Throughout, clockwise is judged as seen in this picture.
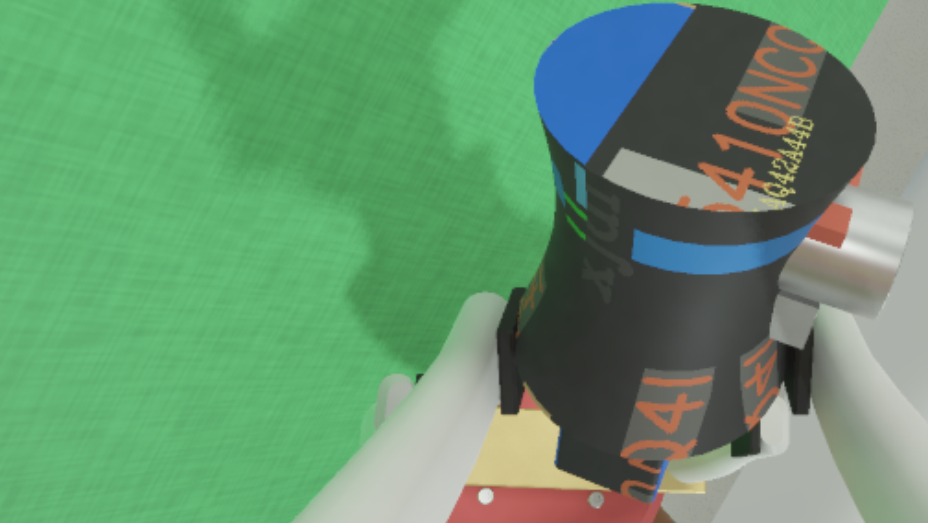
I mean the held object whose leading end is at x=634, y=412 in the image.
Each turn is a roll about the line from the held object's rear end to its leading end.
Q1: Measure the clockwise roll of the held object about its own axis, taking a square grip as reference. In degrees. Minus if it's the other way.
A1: +18
